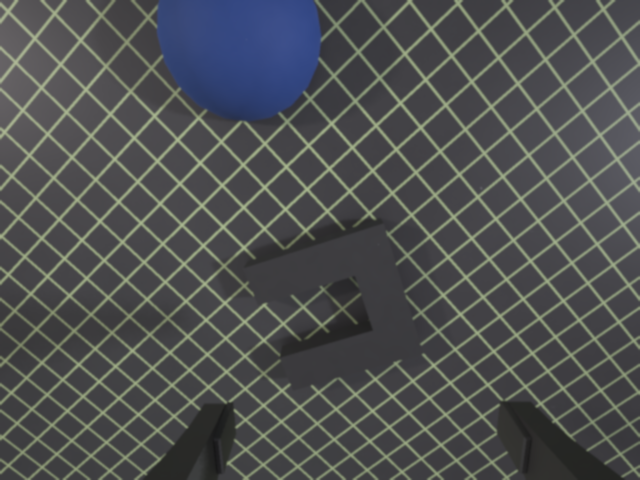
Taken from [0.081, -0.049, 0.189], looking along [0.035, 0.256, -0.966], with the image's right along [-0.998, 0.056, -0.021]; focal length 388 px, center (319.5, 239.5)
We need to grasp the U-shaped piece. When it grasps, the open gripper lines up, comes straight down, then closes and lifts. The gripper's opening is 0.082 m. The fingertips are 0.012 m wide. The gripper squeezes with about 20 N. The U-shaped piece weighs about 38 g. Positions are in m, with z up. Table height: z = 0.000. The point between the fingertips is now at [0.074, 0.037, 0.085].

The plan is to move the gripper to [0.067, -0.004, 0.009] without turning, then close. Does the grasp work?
No

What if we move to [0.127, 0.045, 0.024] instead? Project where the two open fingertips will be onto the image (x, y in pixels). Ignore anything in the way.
[156, 345] and [327, 343]

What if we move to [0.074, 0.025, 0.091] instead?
[226, 395] and [508, 393]

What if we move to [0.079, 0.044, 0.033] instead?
[253, 349] and [435, 347]

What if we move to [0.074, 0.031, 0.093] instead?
[226, 419] and [510, 418]

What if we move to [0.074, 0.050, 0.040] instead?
[262, 369] and [451, 367]

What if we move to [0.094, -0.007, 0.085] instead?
[147, 291] and [433, 287]
